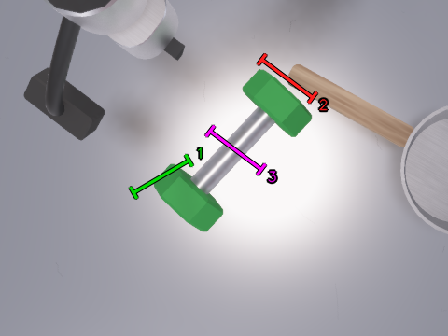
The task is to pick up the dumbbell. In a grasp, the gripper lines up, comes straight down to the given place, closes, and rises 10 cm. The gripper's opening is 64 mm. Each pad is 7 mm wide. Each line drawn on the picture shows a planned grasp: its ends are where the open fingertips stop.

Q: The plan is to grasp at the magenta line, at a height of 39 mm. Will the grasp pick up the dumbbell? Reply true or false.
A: false
